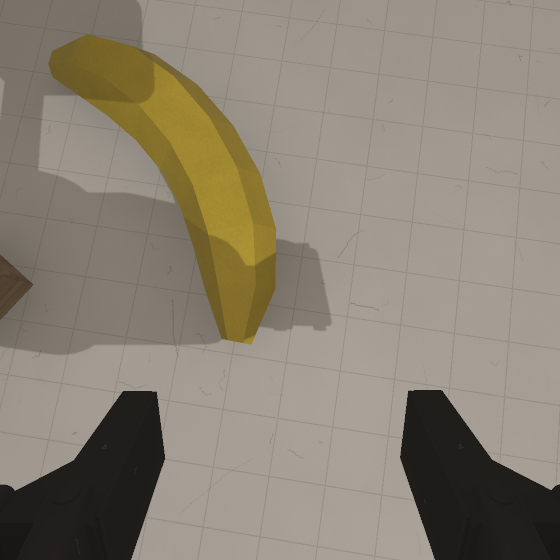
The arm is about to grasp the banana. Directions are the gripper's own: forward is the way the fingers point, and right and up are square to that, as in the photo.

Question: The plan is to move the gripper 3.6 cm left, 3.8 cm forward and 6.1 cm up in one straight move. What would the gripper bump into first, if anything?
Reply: Nothing
